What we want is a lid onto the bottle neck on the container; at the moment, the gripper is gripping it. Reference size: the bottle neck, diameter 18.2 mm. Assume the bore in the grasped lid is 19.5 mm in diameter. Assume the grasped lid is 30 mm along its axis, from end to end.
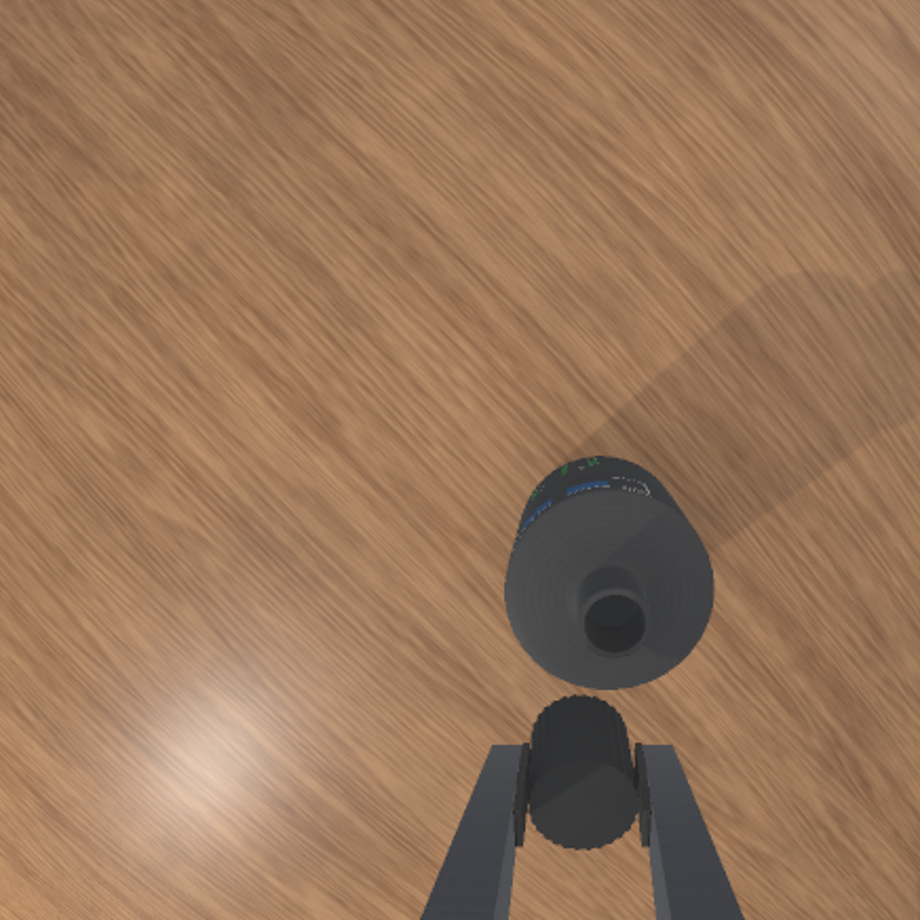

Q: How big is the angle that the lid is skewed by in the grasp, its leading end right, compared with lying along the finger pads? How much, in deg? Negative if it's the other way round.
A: -2
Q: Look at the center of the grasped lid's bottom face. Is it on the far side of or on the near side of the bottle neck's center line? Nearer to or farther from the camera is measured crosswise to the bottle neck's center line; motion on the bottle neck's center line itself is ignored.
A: far side
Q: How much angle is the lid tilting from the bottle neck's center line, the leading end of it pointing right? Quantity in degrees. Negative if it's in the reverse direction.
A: -1
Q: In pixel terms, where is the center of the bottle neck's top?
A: [615, 624]
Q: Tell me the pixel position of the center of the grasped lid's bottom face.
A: [579, 737]
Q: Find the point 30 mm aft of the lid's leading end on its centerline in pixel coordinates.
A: [583, 806]
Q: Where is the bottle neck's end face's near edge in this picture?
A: [612, 588]
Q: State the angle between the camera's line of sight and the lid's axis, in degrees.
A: 30°
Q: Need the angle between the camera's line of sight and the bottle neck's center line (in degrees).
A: 21°
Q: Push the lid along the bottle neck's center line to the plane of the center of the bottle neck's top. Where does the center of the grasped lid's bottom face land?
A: [579, 731]
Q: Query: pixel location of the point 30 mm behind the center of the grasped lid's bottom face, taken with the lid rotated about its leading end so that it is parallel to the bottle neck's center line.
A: [581, 805]
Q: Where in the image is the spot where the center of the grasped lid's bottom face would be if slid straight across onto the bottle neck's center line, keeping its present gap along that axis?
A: [615, 629]
